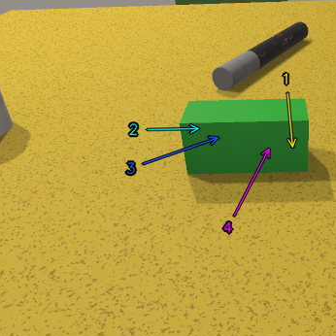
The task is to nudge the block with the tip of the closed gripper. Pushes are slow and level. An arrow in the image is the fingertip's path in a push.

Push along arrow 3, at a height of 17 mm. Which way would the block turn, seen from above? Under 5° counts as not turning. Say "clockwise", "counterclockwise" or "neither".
clockwise
